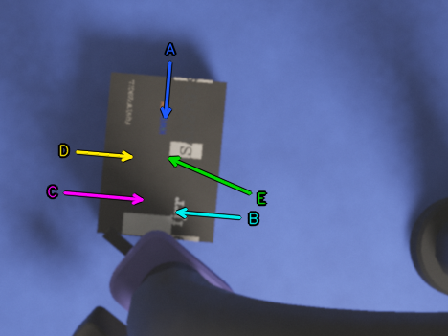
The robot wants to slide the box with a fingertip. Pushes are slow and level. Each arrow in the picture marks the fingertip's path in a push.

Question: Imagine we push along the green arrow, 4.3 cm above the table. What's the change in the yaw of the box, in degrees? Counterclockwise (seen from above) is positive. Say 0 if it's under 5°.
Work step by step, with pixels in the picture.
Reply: The push goes from (249, 193) to (170, 158).
In the picture, it goes mostly left.
The center of mass is at (161, 157).
The push's line passes through the center of mass.
Pushing left, through the center of mass, slides it with almost no turn.
Answer: 0
